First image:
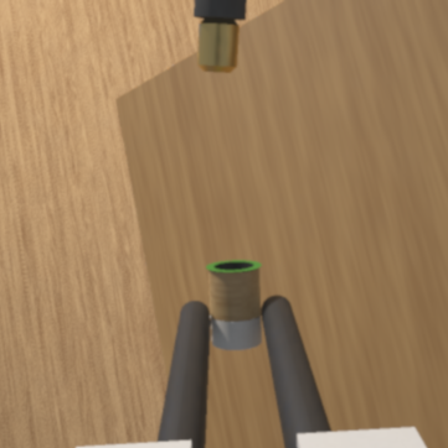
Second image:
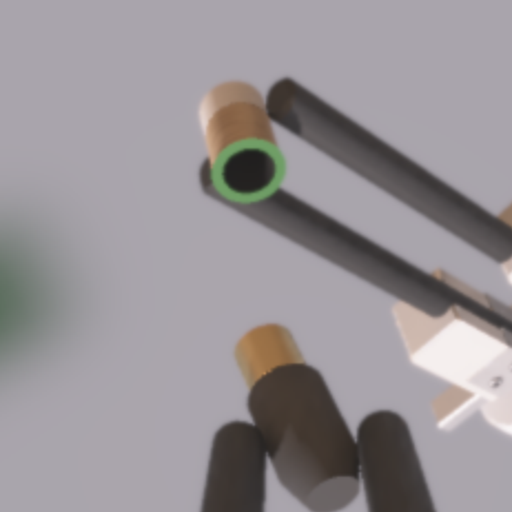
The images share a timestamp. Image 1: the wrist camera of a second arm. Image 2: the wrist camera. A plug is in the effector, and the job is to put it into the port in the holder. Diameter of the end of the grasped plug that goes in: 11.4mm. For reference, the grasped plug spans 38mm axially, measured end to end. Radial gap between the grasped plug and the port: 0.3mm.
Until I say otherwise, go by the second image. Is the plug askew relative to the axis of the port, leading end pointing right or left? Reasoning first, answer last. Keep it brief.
Leading end at [260, 341]
30 mm back along its center line: [316, 460]
If it were straight, that would be at [290, 466]
The difference has a component of 26.6 px right
At about 6.02 px/mm, that's 26.6 / 6.02 = 4.4 mm
Its back end leans asin(4.4 / 30) = 8° that way, so its leading end points left
Answer: left
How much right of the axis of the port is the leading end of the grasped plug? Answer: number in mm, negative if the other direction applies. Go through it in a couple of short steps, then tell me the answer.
Leading end at [260, 341], port at [249, 171]
Gap along the axis ≈ 55.3 mm
Pushed straight in, it lands at [218, 164]
Its miss has a component of 28.1 px left
Scale that way ≈ 4.6 px/mm
Offset = 28.1 / 4.6 = 6.1 mm
Answer: -6.1
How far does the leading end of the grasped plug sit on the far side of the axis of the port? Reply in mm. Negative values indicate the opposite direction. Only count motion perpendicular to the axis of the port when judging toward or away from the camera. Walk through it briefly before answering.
The second image: leading end at [260, 341], port at [249, 171]
The first image: leading end at [216, 72], port at [233, 265]
Let g be the gap along the axis, d the offset away from the second image's camera, and s the offset to the right in the second image
s ≈ -6.1 mm
In the second image it looks 29.8 mm out along the axis: 0.6 g + 0.8 d + 0.02 s = 29.8
In the first image it looks 55.5 mm out along the axis: 0.98 g - 0.17 d - 0.13 s = 55.5
Solving: g = 55.1 mm, d = -4.0 mm
Answer: -4.0
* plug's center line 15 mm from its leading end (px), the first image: [219, 14]
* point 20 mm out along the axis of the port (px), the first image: [230, 198]
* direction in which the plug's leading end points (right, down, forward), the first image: [-0.05, 0.93, 0.36]
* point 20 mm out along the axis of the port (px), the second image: [264, 228]
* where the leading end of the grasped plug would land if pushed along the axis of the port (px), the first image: [225, 261]
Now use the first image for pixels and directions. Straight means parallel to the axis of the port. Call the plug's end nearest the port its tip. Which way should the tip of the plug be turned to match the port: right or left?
Right
